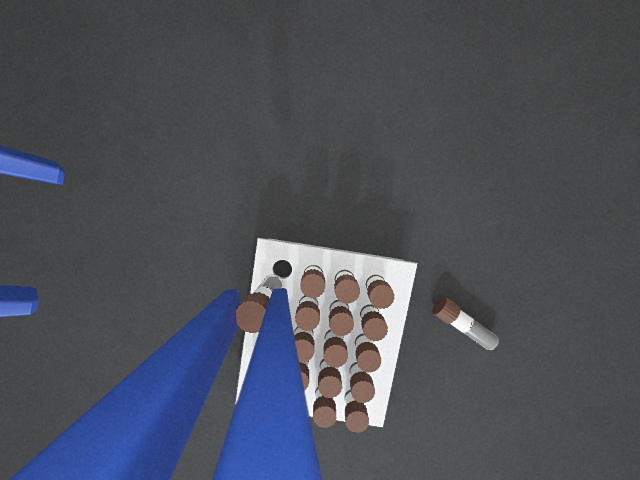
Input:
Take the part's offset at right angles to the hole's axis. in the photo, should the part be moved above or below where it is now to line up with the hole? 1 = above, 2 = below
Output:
2
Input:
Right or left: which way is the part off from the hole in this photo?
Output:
It's off to the left.
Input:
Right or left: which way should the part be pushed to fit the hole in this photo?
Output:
It should be pushed to the right.
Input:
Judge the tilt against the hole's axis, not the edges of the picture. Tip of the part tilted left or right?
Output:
Right
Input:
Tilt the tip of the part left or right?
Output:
Left
